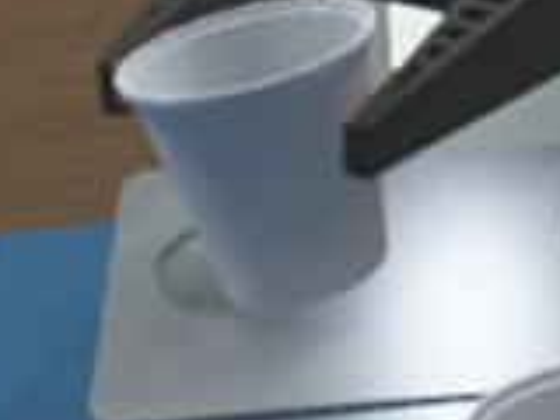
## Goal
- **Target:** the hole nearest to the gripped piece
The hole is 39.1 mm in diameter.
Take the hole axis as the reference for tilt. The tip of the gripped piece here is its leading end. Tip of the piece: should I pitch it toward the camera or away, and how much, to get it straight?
Away, 9.9°

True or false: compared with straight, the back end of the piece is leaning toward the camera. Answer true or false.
false

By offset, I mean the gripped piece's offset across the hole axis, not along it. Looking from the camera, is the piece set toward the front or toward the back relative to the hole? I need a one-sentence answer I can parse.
It is set toward the front.

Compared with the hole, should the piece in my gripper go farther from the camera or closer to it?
It should go farther from the camera.

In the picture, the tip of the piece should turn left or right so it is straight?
left

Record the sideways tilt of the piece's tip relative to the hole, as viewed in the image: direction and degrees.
Right, 10.4°

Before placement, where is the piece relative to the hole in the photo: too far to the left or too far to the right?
It's too far to the right.

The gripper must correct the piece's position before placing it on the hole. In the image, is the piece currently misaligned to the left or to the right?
To the right
